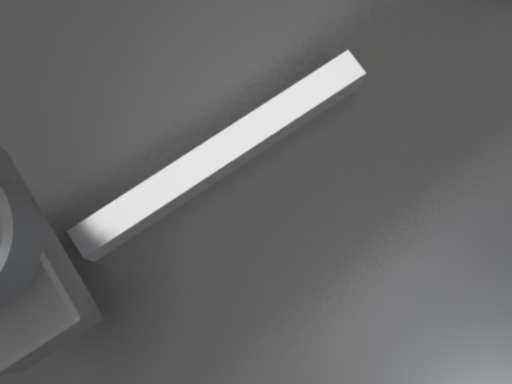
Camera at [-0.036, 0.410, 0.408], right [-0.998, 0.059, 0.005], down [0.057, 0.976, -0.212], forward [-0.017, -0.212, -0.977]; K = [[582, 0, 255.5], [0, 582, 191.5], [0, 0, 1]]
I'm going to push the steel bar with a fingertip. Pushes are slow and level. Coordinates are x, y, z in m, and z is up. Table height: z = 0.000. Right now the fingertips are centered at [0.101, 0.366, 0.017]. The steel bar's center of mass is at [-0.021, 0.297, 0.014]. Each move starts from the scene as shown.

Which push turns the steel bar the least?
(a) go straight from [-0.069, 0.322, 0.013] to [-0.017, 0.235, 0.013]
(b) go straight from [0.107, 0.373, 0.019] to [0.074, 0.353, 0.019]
(b)

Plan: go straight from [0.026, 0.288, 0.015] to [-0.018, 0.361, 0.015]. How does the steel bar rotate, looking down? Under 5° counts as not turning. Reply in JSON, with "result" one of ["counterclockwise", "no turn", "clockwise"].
{"result": "counterclockwise"}

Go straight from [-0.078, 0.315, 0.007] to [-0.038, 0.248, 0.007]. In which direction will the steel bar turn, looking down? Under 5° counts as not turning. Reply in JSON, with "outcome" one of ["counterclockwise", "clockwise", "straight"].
{"outcome": "counterclockwise"}
